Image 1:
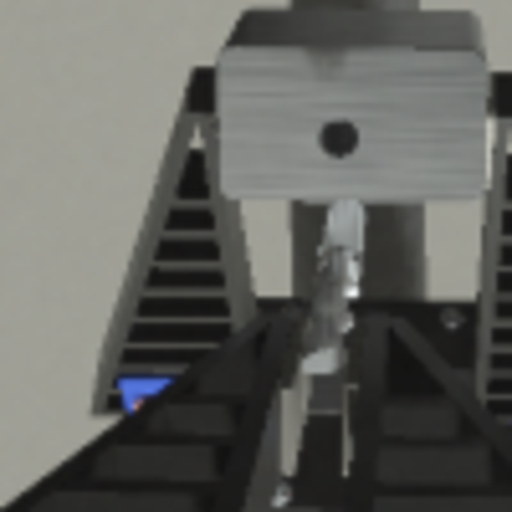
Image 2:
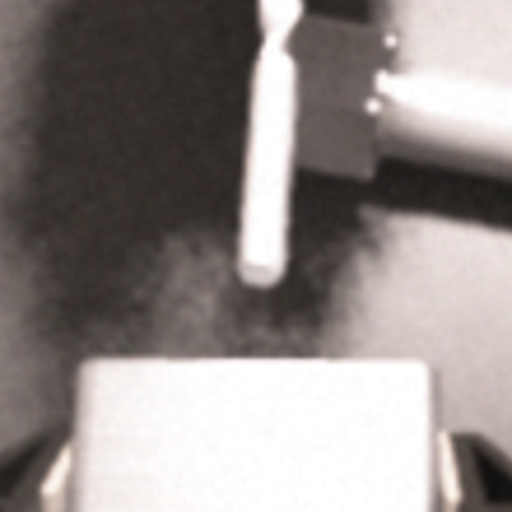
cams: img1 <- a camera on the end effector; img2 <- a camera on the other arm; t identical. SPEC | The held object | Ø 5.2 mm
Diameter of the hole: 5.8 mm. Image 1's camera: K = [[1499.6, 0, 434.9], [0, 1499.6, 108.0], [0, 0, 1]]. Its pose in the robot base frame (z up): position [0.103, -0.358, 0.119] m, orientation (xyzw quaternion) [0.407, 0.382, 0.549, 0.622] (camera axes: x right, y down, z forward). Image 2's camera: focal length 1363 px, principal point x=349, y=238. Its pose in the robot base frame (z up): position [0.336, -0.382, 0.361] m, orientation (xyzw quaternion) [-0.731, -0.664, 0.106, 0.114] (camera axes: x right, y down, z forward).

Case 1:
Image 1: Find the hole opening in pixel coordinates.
x=338, y=138

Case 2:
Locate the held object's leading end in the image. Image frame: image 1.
x=346, y=216

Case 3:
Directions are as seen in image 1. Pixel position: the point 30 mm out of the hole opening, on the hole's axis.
x=325, y=207

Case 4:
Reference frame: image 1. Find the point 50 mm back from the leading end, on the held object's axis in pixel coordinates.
x=332, y=313

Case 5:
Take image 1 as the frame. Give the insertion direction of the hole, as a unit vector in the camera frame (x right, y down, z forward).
[0.00, -0.28, 0.96]

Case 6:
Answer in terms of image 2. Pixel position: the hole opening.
x=245, y=388

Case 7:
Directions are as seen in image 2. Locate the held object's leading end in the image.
x=260, y=276

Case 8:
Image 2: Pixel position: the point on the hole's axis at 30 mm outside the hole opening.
x=256, y=155

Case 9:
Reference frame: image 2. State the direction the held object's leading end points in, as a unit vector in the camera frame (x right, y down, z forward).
[-0.03, 0.85, -0.53]

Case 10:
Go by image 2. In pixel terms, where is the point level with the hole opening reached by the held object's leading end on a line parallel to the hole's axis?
x=256, y=366

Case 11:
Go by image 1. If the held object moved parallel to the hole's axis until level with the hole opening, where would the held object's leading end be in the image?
x=350, y=191

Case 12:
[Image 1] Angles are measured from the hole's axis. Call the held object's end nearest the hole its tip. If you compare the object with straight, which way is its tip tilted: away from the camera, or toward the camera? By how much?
Away from the camera, 8 degrees

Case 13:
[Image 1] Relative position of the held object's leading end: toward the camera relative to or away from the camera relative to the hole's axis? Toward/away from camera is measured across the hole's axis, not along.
Away

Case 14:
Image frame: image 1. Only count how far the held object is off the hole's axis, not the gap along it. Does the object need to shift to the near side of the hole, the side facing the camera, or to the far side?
near

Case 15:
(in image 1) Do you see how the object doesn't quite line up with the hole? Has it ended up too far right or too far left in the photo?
It's ended up too far right.

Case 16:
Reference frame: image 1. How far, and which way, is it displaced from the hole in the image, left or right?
3.0 mm right
